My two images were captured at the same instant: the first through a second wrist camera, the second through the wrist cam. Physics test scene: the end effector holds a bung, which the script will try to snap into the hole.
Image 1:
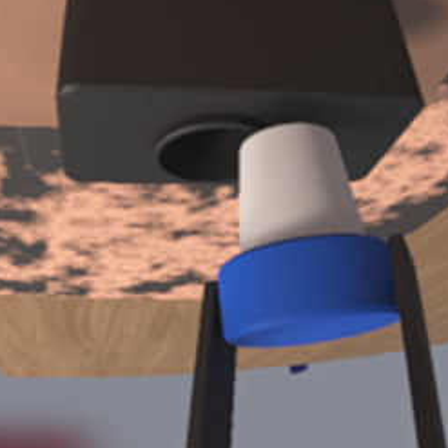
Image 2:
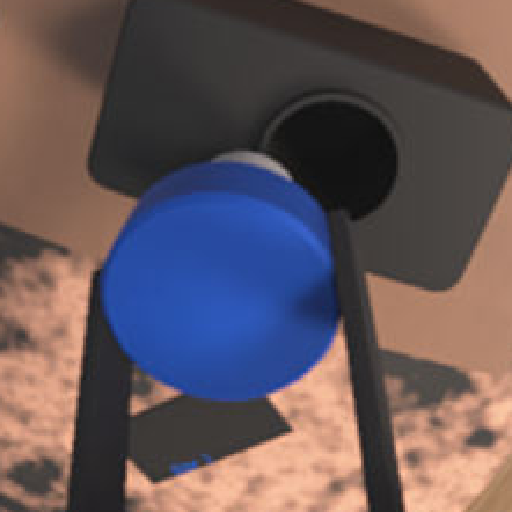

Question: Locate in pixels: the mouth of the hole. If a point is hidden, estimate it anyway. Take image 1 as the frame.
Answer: (214, 156)
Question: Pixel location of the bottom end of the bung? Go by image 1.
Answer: (288, 147)
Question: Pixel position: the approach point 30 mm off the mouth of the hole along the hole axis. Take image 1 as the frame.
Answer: (229, 287)
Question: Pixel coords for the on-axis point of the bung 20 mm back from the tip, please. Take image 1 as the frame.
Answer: (301, 237)
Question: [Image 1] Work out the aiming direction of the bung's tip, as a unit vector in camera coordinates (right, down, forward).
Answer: [-0.15, -0.87, 0.47]
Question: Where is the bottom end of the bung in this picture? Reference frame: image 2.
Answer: (243, 202)
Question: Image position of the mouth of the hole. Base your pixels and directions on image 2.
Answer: (331, 165)
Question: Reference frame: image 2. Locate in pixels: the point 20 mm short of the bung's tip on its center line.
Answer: (232, 248)
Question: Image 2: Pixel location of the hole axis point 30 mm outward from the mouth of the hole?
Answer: (332, 237)
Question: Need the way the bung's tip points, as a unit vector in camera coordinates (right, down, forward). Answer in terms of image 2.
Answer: [0.11, -0.21, 0.97]
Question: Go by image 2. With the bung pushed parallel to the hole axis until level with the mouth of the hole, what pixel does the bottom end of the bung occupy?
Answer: (245, 194)
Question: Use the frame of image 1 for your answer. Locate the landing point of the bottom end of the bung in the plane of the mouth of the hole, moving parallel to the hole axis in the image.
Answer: (285, 132)
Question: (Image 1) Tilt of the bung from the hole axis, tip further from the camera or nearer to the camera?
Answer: nearer
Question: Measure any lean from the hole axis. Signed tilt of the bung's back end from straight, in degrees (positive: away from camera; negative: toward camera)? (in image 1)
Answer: +2°
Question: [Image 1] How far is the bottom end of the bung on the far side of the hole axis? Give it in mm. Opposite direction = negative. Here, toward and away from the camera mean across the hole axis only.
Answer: -7
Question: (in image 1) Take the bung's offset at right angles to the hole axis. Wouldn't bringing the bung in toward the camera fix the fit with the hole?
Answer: No
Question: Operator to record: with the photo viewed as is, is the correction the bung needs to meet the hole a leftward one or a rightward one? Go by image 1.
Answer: Leftward
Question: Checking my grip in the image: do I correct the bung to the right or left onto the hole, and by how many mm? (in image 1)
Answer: Left, 16 mm
